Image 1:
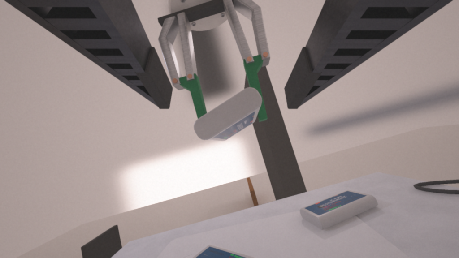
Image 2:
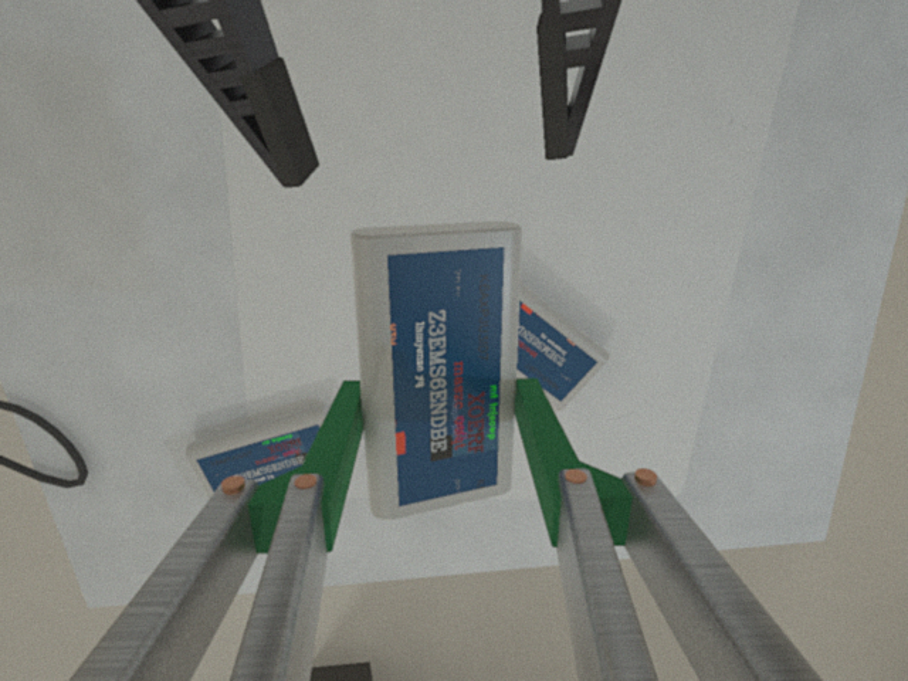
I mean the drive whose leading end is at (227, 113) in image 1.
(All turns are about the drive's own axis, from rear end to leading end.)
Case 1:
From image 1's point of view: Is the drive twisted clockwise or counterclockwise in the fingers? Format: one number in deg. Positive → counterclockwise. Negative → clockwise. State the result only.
18
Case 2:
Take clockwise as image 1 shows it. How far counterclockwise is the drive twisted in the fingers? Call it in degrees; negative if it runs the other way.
18
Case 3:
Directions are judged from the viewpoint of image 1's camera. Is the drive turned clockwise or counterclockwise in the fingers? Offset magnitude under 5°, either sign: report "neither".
Counterclockwise
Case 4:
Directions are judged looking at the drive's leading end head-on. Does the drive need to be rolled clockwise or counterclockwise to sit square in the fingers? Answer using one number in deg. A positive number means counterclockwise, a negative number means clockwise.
-18
